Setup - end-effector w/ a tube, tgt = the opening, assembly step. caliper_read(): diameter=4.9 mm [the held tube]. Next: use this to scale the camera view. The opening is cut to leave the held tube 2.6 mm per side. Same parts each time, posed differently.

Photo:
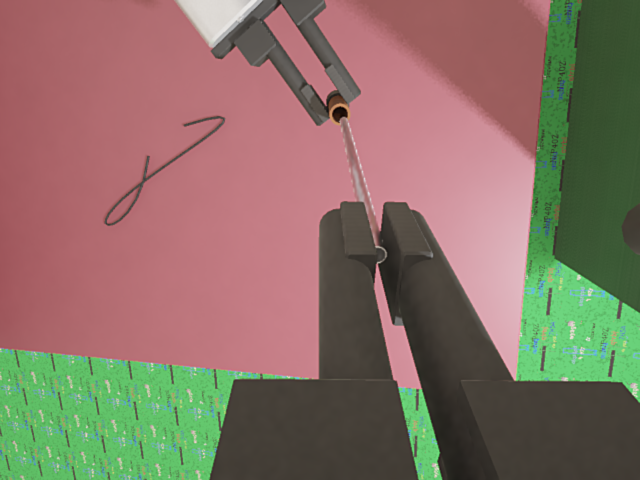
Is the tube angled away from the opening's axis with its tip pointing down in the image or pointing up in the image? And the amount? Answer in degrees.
0°

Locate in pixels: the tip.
(343, 121)

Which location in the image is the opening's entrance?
(340, 114)

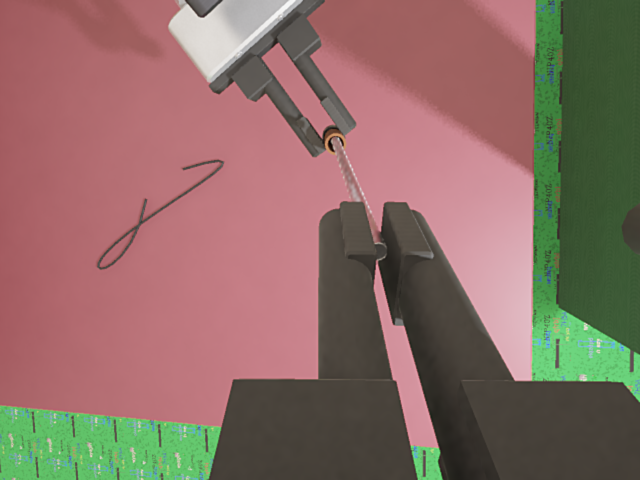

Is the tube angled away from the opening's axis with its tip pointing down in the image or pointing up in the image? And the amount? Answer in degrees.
4° up

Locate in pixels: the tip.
(335, 140)

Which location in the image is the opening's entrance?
(335, 144)
